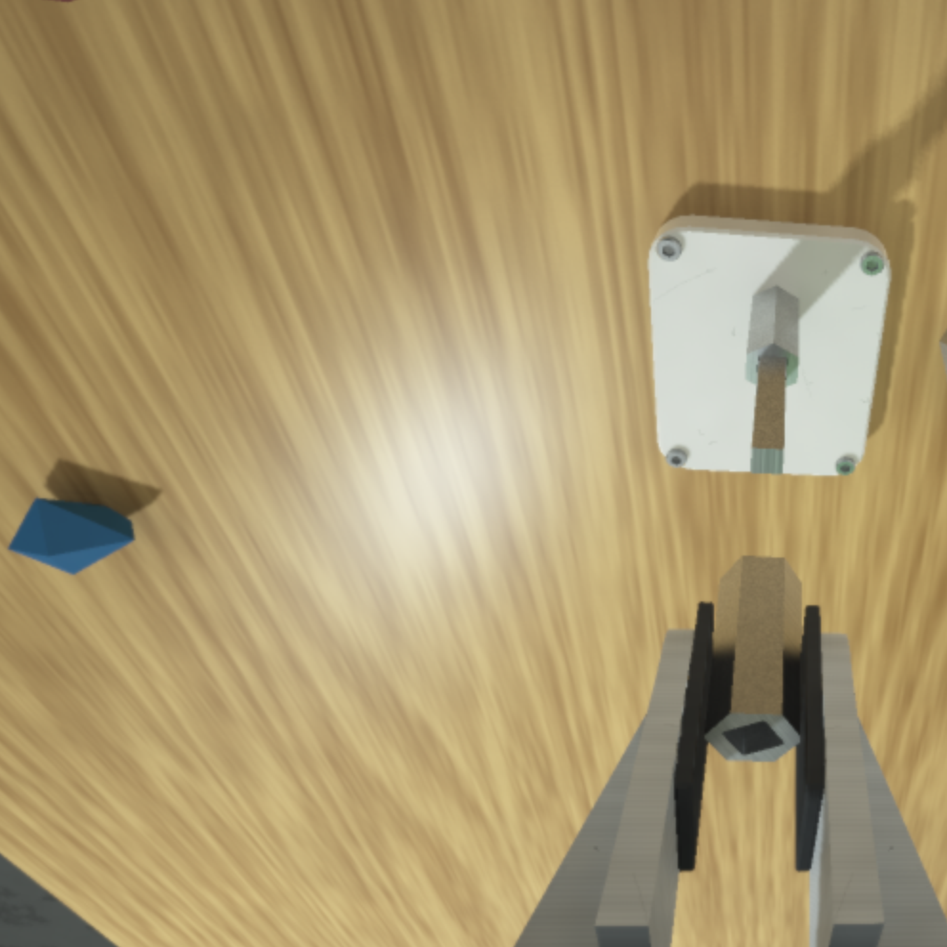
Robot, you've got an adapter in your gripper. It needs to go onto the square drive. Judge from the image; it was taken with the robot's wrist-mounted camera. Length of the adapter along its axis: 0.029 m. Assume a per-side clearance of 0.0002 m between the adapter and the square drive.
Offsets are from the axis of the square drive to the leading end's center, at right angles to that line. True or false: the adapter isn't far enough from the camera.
False
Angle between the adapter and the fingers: 1 deg
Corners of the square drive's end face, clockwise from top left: (751, 447), (784, 449), (782, 474), (750, 473)
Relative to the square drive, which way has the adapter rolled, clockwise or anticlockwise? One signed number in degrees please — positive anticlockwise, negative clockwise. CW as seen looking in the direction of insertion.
28
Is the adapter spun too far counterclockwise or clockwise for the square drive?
Counterclockwise
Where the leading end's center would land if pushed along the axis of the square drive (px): (766, 474)
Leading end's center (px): (761, 579)
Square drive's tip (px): (767, 461)
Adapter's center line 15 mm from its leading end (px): (757, 655)
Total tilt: 1 deg
